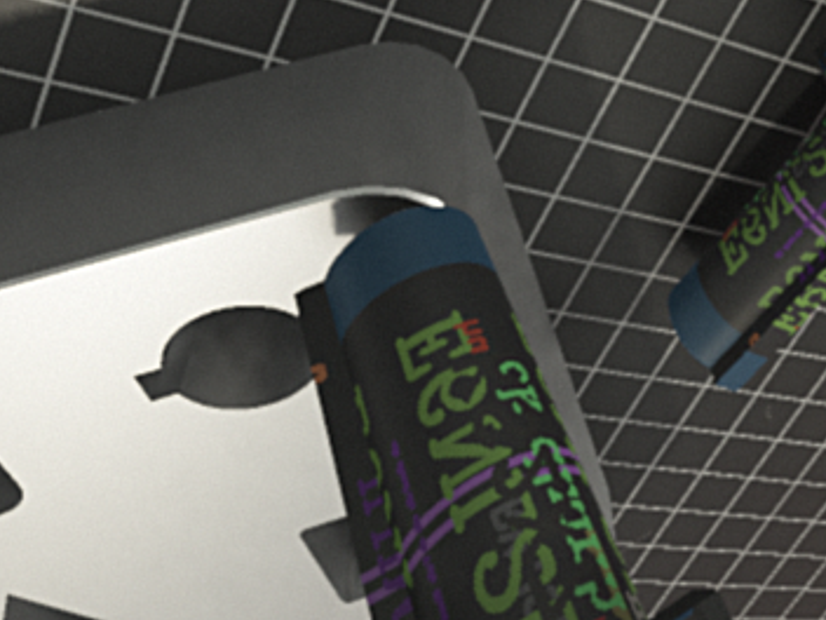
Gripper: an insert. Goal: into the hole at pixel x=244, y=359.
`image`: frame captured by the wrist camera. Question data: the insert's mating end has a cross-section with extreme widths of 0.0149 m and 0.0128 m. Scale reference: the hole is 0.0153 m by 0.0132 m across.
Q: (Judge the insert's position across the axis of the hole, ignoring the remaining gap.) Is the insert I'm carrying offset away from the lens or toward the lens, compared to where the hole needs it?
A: It's offset toward the lens.
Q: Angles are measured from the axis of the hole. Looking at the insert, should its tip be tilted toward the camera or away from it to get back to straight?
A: away
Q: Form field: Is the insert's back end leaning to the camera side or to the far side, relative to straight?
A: The back end leans 5° to the far side.
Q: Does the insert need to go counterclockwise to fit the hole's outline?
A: Yes
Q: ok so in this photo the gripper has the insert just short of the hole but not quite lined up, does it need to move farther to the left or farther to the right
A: farther to the left
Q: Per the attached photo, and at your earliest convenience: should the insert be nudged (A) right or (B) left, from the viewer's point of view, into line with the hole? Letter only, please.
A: B
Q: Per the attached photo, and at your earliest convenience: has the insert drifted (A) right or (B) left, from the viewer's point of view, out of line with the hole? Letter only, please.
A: A
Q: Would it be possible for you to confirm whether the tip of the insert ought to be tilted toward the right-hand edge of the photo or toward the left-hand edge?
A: It ought to be tilted toward the right-hand edge.
